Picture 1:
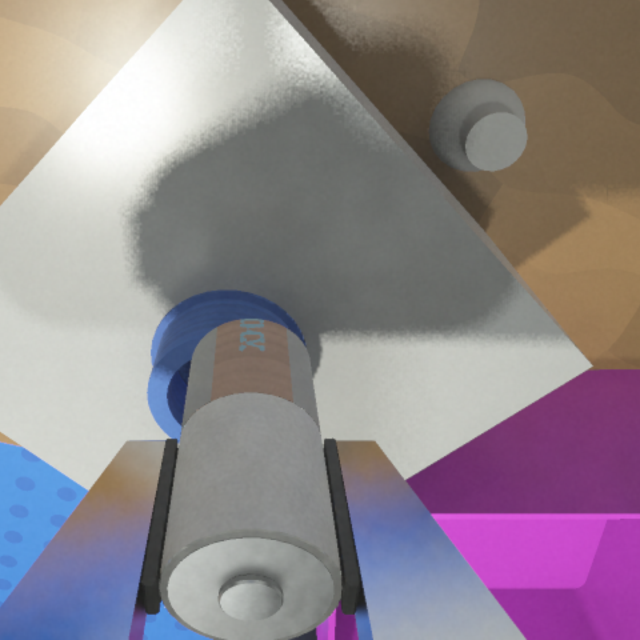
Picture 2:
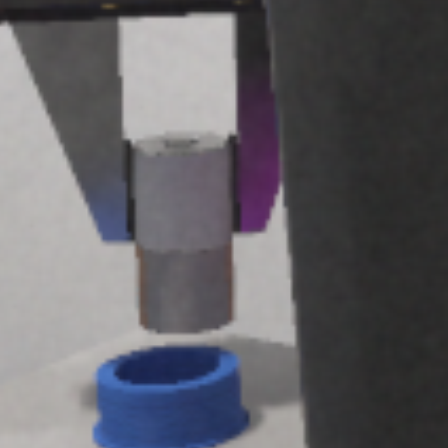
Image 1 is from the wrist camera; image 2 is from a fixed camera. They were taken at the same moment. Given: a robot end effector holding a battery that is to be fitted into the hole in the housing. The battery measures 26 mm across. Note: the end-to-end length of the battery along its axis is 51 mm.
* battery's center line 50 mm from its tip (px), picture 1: (250,593)
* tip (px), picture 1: (250,367)
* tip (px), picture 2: (187,320)
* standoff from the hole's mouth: 7.5 mm
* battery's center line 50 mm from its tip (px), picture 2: (180,142)

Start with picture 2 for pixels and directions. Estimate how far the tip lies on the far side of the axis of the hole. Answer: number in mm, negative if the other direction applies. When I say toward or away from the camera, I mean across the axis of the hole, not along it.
15.9

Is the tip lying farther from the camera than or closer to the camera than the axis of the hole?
farther
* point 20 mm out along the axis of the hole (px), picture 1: (218,464)
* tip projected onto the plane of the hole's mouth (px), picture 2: (188,346)
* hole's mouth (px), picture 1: (224,399)
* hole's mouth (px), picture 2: (167,367)
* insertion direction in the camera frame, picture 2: [0.03, 0.98, 0.17]

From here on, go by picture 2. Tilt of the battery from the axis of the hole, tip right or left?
left
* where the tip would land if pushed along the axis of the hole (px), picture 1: (251,347)
